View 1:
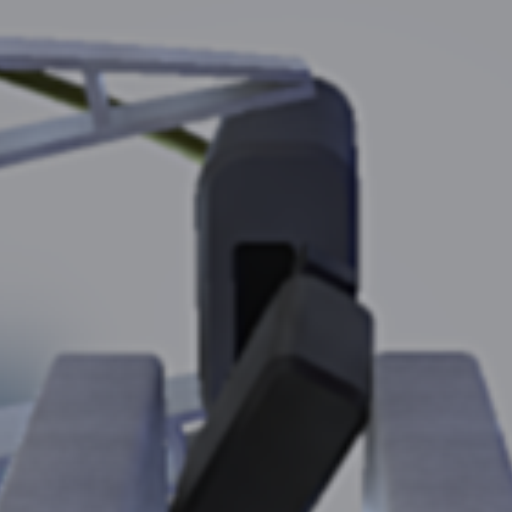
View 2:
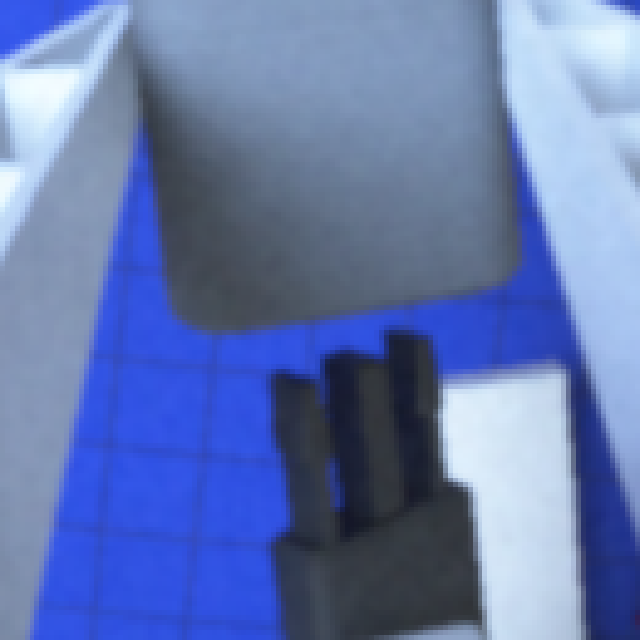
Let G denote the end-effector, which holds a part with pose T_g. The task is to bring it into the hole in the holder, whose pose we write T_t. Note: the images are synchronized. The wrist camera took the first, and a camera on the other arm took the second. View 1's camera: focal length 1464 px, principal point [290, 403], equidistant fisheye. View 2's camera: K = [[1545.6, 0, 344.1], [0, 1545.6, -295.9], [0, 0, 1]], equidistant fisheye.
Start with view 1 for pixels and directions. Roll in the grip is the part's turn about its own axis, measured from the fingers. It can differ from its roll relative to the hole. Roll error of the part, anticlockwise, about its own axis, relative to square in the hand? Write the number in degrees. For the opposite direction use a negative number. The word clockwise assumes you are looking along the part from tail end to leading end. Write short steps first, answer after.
Across its leading end, its midline runs from [265, 310] to [318, 338]
Square in the fingers, that would run from [261, 323] to [321, 325]
So it's rolled about 29° clockwise
Final answer: -29
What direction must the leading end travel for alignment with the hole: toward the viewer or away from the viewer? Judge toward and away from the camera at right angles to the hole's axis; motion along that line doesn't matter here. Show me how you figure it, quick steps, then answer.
View 1: leading end at [291, 324], hole at [265, 326]
View 2: leading end at [351, 355], hole at [318, 299]
Let g be the gap along the axis, d the offset away from view 1's camera, and s the offset to the right in view 1
s ≈ 2.8 mm
In view 1 it looks -0.6 mm out along the axis: 0.34 g + 0.94 d - 0.02 s = -0.6
In view 2 it looks 6.1 mm out along the axis: 0.94 g + 0.08 d - 0.33 s = 6.1
Solving: g = 7.8 mm, d = -3.4 mm
Final answer: away
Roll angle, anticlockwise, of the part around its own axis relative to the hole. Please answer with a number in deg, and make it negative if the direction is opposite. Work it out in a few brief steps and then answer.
Across its leading end, its midline runs from [265, 310] to [318, 338]
Matched to the hole, that would run from [261, 323] to [321, 325]
So it's rolled about 29° clockwise
Final answer: -29
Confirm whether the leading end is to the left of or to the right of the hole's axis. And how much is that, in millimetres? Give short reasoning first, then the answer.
Leading end at [291, 324], hole at [265, 326]
Gap along the axis ≈ 7.8 mm
Pushed straight in, it lands at [293, 299]
Its miss has a component of 25.7 px to the right
Scale that way ≈ 9.26 px/mm
Offset = 25.7 / 9.26 = 2.8 mm
Final answer: 2.8 mm right
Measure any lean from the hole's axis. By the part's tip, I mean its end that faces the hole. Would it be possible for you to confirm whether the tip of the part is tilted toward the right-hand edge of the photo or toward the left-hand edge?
It is tilted toward the right-hand edge.
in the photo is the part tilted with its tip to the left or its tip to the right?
right
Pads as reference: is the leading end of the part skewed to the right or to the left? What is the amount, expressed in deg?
4 deg right
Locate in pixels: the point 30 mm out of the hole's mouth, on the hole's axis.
[249, 440]
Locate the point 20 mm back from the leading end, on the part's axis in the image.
[277, 398]
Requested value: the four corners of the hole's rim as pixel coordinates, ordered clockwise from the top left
[232, 241], [296, 241], [296, 409], [235, 408]
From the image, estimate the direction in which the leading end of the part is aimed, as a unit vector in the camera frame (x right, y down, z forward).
[0.07, -0.39, 0.92]
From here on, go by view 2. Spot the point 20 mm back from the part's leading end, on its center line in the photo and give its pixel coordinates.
[374, 527]
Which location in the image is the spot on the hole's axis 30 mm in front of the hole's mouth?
[351, 560]
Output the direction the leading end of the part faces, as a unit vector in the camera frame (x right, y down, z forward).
[-0.12, -0.99, 0.07]
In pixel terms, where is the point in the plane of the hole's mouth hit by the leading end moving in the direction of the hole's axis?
[343, 285]
